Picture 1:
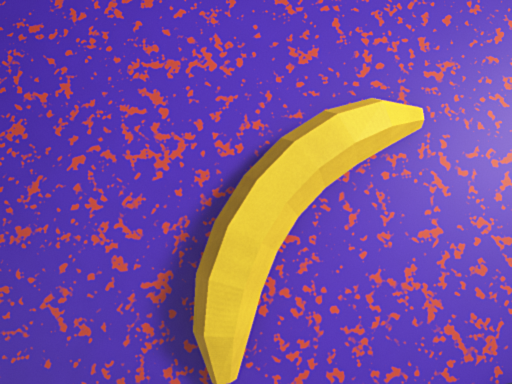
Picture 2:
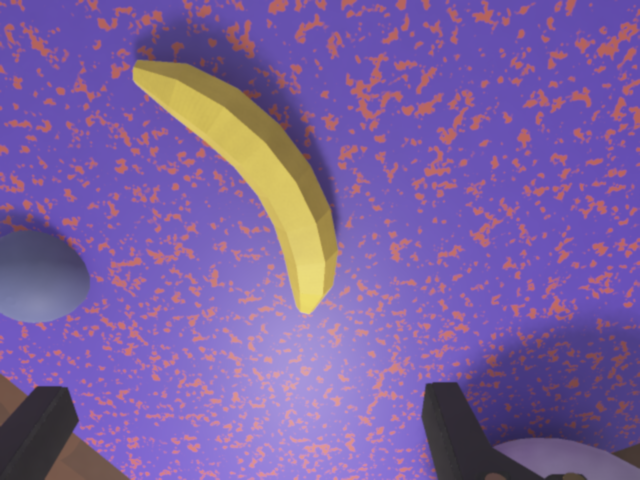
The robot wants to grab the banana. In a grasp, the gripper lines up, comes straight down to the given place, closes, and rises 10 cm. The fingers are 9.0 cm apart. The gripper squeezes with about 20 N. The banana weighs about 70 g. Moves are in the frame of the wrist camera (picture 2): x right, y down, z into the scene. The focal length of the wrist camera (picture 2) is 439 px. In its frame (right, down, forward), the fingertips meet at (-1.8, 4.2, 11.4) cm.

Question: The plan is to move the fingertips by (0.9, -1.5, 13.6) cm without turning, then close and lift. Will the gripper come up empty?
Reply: No

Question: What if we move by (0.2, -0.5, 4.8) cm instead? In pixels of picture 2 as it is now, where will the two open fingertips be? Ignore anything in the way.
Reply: (151, 341) and (396, 338)

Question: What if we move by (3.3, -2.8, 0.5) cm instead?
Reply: (205, 292) and (539, 289)

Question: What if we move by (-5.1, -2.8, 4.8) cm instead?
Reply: (6, 278) and (252, 276)

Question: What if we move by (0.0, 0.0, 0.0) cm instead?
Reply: (74, 403) and (423, 399)
